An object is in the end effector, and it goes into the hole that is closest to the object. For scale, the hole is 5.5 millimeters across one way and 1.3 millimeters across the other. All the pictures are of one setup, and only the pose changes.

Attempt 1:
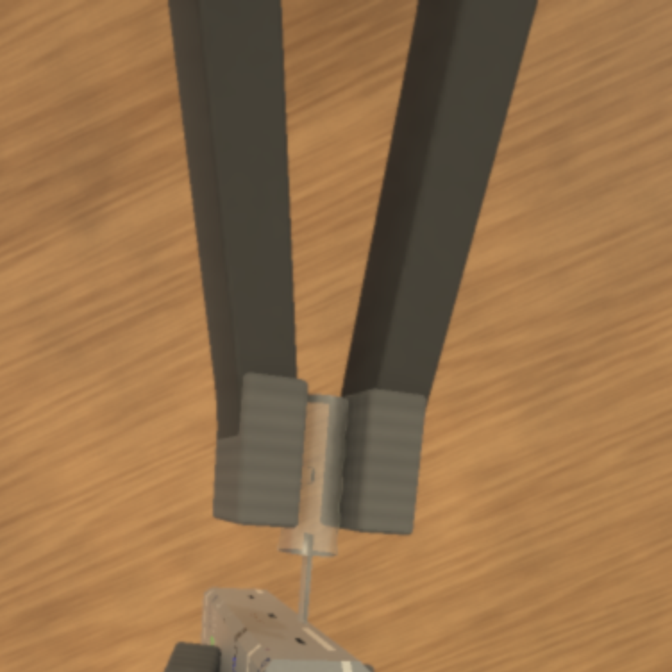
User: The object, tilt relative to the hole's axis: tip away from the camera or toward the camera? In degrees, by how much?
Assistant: 0°
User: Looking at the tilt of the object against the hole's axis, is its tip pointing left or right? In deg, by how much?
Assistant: 0°
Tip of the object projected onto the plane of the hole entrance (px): (300, 641)

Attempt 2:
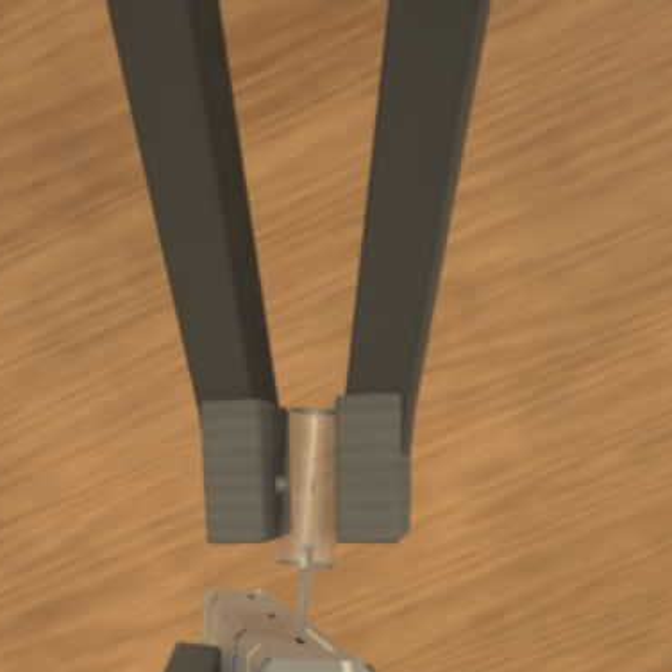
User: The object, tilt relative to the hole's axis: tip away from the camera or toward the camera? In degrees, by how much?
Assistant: 0°
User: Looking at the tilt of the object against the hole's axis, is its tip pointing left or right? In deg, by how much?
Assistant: 0°
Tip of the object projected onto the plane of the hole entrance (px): (299, 641)

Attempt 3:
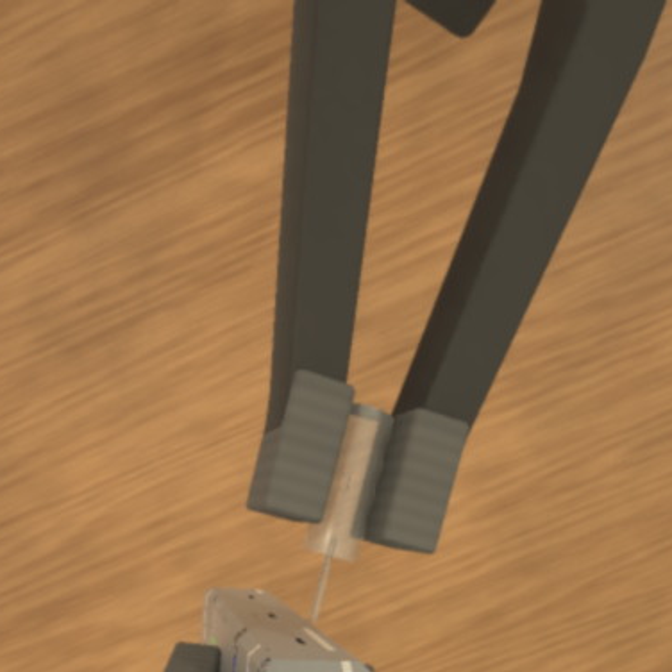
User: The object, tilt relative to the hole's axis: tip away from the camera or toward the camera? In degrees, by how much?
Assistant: Toward, 5°
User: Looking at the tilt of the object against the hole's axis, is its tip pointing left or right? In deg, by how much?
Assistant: Left, 10°
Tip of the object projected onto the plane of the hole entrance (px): (311, 639)

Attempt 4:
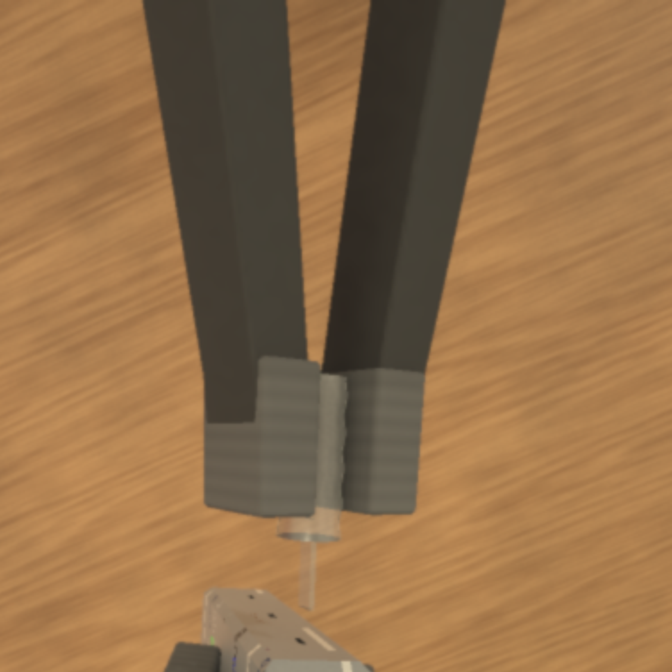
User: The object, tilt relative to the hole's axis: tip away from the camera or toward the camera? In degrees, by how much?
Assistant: Away, 4°
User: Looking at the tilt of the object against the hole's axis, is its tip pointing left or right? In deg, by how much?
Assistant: Right, 2°
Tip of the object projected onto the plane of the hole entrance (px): (302, 643)
